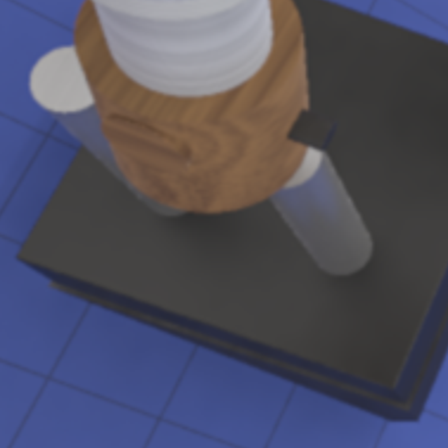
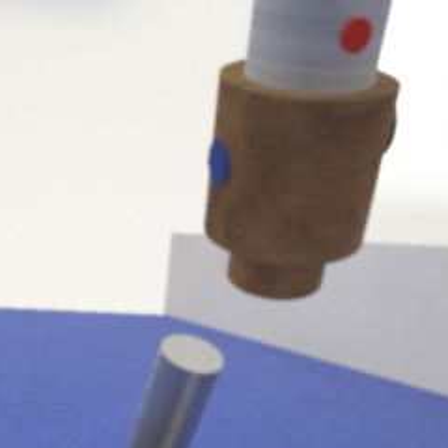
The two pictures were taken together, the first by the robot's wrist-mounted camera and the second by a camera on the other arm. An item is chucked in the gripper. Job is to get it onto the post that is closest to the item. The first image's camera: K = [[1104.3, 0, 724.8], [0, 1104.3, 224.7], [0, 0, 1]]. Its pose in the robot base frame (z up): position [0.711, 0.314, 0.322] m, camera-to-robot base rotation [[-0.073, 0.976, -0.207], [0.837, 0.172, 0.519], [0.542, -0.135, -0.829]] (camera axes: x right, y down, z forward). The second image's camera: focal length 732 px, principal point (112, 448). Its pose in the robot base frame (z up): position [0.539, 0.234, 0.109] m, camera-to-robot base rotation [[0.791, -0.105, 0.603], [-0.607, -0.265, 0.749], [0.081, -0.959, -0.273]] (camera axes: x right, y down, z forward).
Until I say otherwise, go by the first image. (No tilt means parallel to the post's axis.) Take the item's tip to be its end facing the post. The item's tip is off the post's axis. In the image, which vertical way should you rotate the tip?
Up
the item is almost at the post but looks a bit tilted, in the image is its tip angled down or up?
its tip is angled down.
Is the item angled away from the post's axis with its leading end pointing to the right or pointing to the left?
Left
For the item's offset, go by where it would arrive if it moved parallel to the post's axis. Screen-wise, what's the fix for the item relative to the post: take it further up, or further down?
Take it further up on the screen.
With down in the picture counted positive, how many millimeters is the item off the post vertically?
10 mm
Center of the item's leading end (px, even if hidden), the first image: (219, 162)
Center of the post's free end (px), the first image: (284, 154)
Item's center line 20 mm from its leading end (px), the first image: (206, 102)
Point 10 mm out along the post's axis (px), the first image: (272, 135)
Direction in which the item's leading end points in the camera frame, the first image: [-0.28, 0.46, 0.85]
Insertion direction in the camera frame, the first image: [-0.14, 0.32, 0.94]
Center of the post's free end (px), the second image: (192, 353)
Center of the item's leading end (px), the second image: (273, 278)
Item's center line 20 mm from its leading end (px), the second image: (290, 184)
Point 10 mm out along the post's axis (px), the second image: (206, 316)
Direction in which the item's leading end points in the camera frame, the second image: [-0.02, 0.77, 0.64]
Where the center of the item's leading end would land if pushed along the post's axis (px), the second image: (239, 359)
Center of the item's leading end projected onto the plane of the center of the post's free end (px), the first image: (250, 200)
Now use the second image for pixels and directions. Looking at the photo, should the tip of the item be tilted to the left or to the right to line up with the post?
To the left.
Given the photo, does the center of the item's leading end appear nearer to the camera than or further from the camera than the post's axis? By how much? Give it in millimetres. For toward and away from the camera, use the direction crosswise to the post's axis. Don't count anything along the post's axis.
5 mm further
